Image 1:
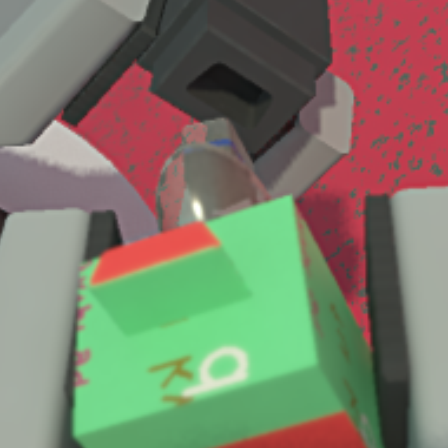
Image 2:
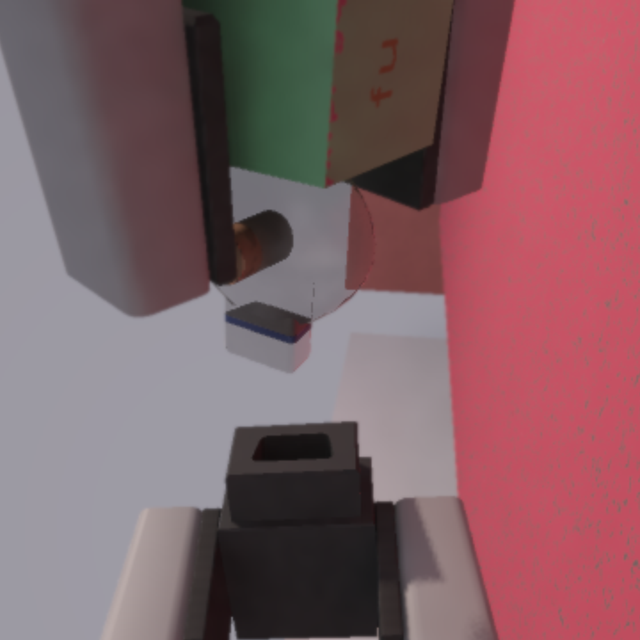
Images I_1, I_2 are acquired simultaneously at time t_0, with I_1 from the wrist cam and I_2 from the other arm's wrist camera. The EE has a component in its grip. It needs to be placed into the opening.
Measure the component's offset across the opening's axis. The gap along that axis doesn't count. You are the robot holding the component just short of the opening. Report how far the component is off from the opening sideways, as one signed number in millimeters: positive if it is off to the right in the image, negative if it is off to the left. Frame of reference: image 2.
-1.5 mm
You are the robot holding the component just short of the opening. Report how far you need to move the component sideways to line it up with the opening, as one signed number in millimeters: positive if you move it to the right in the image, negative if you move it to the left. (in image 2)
+1.5 mm
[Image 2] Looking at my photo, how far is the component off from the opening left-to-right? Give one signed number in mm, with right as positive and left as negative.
-1.5 mm
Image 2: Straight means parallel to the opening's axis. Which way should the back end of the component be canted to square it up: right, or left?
It should be canted left.
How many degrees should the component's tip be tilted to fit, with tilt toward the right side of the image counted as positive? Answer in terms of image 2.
7°
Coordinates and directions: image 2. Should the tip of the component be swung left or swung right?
It should be swung right.
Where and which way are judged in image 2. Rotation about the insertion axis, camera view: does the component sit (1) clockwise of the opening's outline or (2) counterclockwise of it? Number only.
1
